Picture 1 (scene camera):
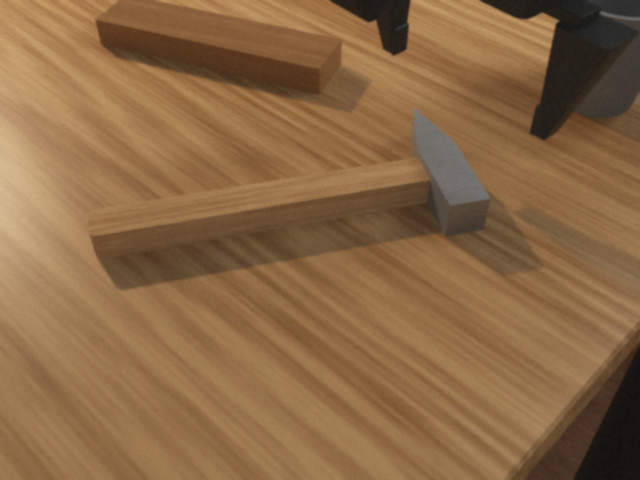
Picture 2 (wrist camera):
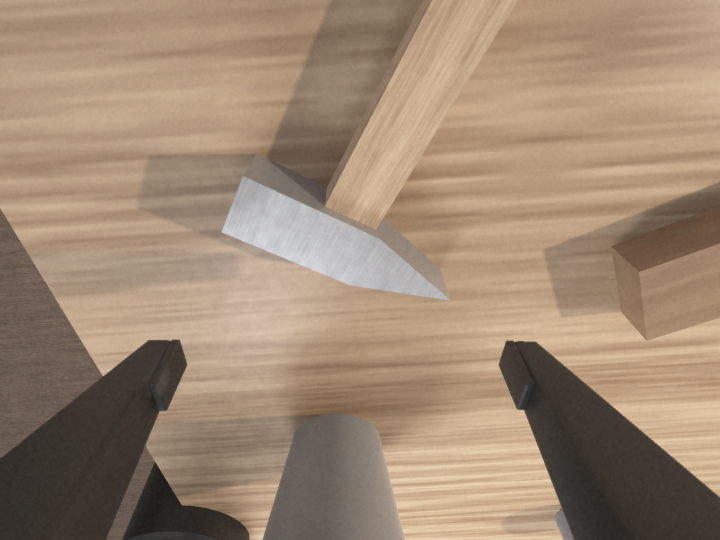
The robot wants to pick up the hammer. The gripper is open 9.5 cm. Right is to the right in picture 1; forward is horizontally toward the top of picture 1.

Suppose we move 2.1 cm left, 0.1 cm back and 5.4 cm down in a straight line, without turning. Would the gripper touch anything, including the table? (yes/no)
yes
